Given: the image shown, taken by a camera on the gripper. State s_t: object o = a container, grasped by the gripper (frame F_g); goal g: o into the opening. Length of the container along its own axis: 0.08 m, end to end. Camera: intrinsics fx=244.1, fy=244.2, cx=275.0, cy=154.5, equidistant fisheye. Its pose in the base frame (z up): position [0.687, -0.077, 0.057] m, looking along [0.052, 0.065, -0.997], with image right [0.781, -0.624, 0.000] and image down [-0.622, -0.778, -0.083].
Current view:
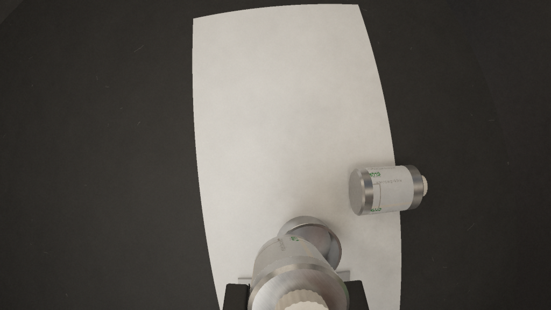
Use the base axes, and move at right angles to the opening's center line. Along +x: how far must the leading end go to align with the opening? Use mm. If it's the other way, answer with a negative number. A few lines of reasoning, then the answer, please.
Move right ≈ 18.8 mm, along [0.92, -0.39, 0.00]
Move to the far side ≈ 15.1 mm, along [-0.39, -0.92, 0.00]
x: 18.8 × 0.92 + 15.1 × -0.39 = 11.4 mm
=> +11.4
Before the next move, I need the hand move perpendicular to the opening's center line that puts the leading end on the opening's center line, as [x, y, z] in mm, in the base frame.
[11.5, -21.2, 0.0]
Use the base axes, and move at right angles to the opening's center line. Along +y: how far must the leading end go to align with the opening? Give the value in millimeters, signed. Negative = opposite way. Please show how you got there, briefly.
Move right ≈ 18.8 mm, along [0.92, -0.39, 0.00]
Move to the far side ≈ 15.1 mm, along [-0.39, -0.92, 0.00]
y: 18.8 × -0.39 + 15.1 × -0.92 = -21.2 mm
=> -21.2
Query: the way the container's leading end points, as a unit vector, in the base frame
[-0.05, -0.01, -1.00]
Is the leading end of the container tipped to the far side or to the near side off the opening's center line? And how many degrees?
Far side, 2°
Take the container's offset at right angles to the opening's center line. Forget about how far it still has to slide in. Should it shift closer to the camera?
No
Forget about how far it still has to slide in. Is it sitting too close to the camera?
Yes
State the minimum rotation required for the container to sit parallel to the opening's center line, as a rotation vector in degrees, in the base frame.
[1, -3, 0]
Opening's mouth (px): [309, 255]
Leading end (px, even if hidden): [287, 265]
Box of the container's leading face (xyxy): [257, 236, 317, 292]
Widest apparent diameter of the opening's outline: 61 px
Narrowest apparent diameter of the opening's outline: 55 px
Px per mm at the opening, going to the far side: 1.0
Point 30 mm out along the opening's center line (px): [314, 266]
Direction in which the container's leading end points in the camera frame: [-0.04, 0.12, 0.99]
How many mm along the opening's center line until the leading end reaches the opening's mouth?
Hard to tell at this size: probably 37 to 61 mm. A closer look would help.
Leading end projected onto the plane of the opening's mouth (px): [285, 246]
